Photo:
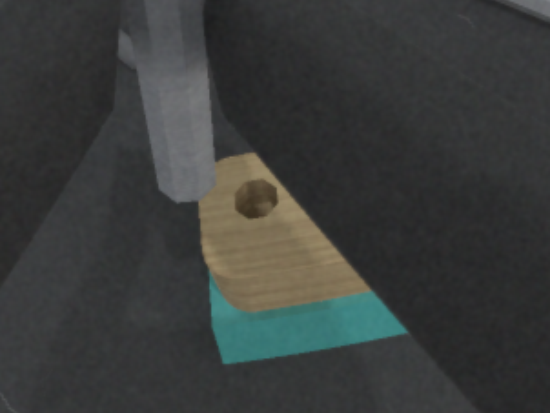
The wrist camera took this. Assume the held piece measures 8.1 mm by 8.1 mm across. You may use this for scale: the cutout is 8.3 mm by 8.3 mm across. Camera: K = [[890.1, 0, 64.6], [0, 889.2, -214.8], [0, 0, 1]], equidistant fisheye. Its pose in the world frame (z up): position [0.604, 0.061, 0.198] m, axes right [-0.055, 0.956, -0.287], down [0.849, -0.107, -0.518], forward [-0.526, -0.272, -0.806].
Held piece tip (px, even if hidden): (187, 178)
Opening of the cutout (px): (255, 198)
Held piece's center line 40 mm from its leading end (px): (164, 4)
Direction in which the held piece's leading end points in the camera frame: [0.17, 0.80, 0.58]
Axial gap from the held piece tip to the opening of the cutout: 42.7 mm
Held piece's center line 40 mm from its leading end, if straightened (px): (115, 16)
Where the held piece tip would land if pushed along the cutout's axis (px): (232, 278)
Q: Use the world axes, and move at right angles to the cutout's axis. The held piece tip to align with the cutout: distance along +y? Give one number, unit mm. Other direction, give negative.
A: 3.7
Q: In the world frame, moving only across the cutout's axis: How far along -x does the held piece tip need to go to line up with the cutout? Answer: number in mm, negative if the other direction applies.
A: 15.4
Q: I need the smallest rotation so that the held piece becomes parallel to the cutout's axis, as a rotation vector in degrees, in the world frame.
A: [7, 2, 3]
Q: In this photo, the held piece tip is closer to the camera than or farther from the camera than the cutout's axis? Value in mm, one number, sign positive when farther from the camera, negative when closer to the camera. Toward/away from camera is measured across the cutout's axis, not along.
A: -14.0
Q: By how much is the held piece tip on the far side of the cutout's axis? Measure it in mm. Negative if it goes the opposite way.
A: -14.0
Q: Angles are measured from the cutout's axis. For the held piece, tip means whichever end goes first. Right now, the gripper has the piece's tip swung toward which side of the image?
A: Left
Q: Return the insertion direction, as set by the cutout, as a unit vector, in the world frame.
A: [0.34, 0.05, -0.94]
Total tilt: 8°
